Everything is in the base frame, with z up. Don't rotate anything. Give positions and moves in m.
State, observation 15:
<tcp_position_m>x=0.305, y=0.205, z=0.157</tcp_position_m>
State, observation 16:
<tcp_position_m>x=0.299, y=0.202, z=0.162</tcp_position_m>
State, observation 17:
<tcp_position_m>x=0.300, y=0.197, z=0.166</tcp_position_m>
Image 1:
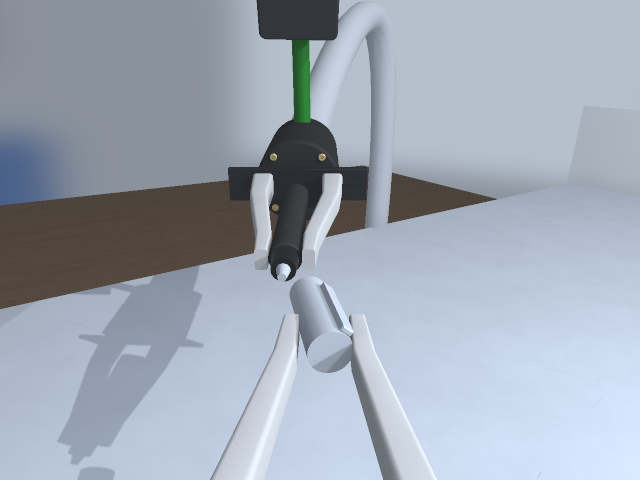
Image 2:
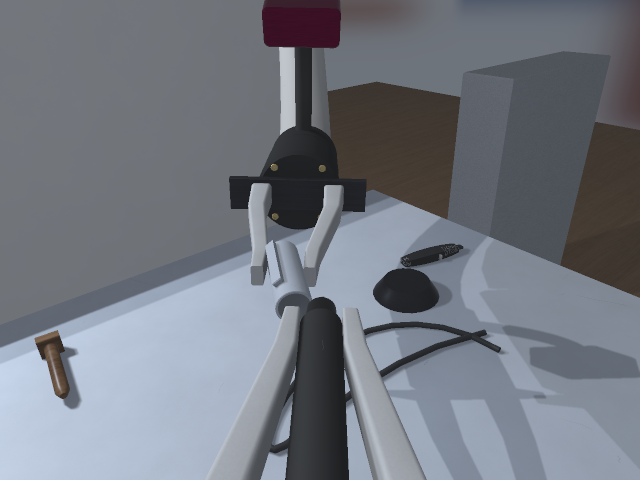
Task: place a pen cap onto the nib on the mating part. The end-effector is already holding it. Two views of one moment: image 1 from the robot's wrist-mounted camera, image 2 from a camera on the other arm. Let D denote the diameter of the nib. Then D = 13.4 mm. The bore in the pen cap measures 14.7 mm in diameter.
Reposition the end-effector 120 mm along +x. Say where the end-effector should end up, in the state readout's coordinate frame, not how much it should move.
x=0.420, y=0.197, z=0.166

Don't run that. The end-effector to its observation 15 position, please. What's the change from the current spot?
x=0.005, y=0.008, z=-0.009
